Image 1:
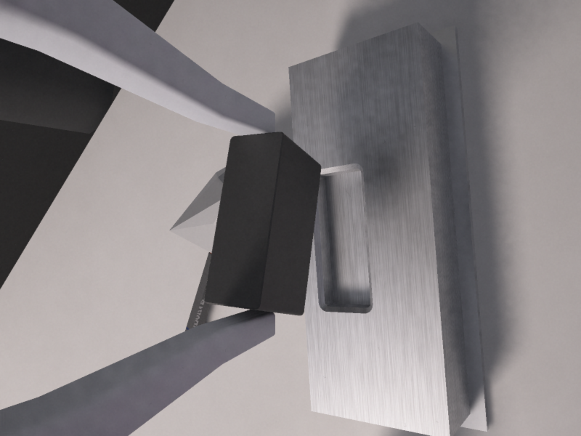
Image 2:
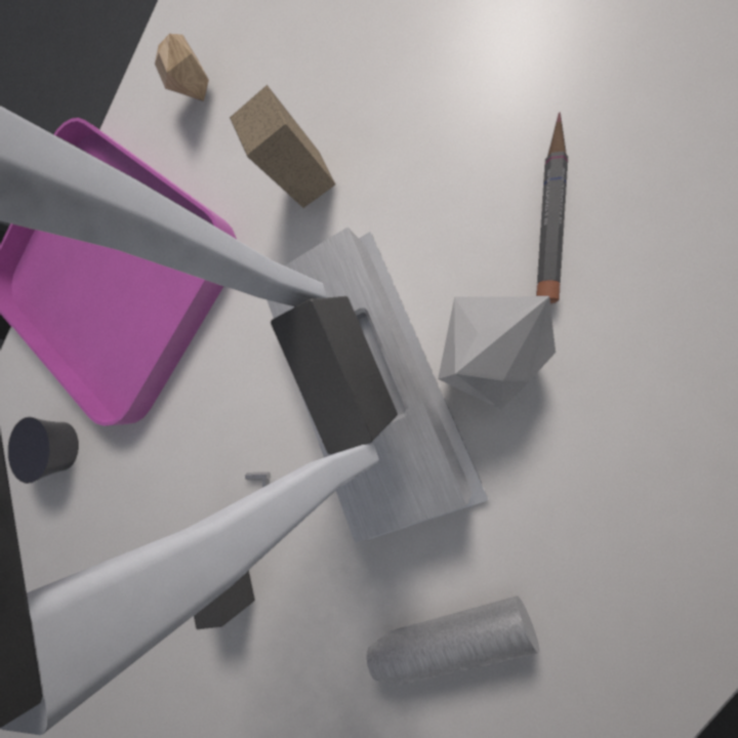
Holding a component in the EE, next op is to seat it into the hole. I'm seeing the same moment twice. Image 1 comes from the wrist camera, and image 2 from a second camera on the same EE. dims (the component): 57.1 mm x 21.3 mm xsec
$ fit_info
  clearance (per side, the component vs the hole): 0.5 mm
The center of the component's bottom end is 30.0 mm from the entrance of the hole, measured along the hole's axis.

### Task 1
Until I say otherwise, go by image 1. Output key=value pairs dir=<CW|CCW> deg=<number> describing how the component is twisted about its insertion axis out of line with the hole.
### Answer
dir=CW deg=4
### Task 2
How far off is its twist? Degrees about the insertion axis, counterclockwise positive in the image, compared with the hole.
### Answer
-4
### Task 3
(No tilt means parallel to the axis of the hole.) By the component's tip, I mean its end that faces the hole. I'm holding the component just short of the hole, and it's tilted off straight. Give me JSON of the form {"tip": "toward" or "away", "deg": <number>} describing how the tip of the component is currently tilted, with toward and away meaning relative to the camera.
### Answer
{"tip": "away", "deg": 9}
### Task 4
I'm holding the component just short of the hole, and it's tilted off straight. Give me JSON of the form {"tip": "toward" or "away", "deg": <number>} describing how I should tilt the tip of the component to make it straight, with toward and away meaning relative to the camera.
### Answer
{"tip": "toward", "deg": 9}
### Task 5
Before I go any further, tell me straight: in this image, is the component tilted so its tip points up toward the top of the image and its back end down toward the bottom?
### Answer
No
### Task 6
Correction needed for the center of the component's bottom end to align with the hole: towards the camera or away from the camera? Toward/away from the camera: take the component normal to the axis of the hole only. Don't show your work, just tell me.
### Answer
towards
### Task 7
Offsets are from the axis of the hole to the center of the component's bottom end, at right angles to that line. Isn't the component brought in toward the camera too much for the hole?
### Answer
No
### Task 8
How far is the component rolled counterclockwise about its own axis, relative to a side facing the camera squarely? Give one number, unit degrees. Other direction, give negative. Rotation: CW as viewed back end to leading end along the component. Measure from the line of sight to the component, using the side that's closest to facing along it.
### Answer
19
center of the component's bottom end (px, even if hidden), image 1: (288, 236)
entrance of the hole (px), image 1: (340, 239)
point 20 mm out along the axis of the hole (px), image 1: (314, 241)
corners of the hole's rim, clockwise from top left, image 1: (313, 174), (358, 167), (368, 308), (322, 306)
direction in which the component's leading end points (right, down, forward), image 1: [0.46, 0.24, 0.86]
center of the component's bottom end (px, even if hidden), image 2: (353, 364)
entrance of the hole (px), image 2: (365, 368)
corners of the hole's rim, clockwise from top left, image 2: (328, 328), (363, 310), (406, 412), (367, 428)
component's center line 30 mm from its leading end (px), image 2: (320, 380)
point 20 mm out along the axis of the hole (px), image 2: (350, 365)
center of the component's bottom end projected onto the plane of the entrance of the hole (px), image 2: (375, 368)
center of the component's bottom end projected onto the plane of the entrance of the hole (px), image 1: (329, 234)
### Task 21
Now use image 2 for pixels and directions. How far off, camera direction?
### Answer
5.5 mm too close to the camera.
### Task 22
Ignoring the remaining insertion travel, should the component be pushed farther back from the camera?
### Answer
Yes.
